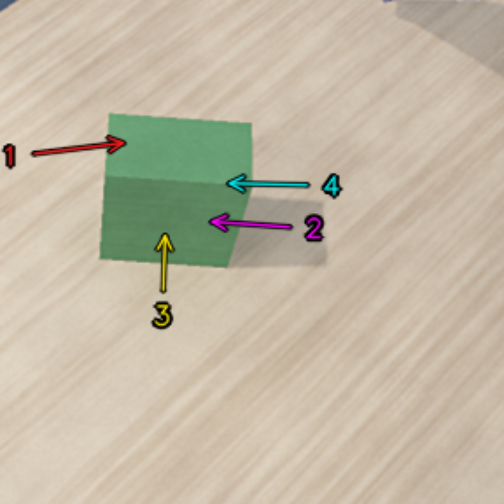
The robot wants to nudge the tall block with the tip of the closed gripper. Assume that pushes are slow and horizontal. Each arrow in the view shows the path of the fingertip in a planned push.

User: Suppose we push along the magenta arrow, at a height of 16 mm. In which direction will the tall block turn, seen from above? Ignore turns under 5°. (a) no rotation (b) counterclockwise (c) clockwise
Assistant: a
